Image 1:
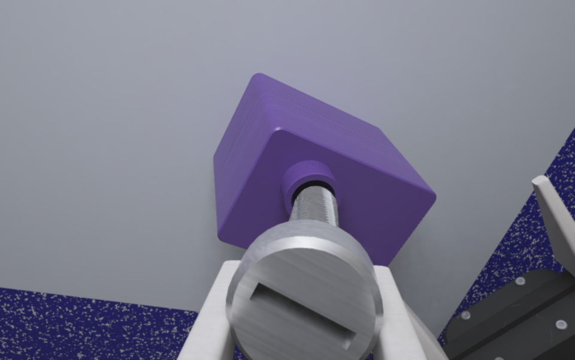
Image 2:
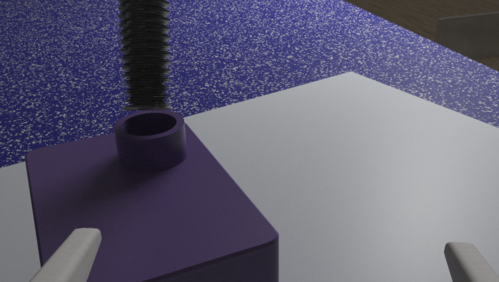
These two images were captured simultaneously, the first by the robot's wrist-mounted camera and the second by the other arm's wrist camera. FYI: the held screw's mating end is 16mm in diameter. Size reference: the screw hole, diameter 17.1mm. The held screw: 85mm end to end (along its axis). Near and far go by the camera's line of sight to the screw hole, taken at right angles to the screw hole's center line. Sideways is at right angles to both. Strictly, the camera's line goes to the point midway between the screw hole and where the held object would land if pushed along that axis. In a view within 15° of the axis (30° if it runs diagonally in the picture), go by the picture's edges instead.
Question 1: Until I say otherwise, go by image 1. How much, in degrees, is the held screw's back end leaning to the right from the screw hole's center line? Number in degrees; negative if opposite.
-7
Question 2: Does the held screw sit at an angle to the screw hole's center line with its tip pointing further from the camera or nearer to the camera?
Further
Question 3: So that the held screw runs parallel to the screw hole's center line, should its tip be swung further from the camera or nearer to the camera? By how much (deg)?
Nearer, 23 deg
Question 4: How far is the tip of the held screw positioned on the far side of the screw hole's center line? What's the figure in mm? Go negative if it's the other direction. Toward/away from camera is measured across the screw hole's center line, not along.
-0.1
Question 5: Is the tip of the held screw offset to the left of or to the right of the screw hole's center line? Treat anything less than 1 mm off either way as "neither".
neither
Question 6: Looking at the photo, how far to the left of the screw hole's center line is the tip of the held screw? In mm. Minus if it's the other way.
0.1
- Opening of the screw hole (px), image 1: (313, 199)
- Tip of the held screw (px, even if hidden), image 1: (315, 206)
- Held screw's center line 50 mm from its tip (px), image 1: (310, 252)
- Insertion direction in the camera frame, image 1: [-0.16, -0.49, 0.86]
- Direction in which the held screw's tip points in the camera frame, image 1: [0.09, -0.19, 0.98]
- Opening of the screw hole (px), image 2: (149, 123)
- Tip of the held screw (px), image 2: (147, 110)
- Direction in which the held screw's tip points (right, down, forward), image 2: [0.02, 1.00, 0.06]
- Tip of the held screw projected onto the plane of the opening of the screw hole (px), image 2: (149, 123)
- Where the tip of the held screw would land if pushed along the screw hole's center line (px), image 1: (313, 199)
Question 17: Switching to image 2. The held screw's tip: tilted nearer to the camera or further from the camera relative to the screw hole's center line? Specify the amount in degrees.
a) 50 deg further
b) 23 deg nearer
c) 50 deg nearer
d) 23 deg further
b
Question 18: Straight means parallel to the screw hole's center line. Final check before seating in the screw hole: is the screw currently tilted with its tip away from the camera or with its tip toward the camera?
It is tilted with its tip 23° toward the camera.
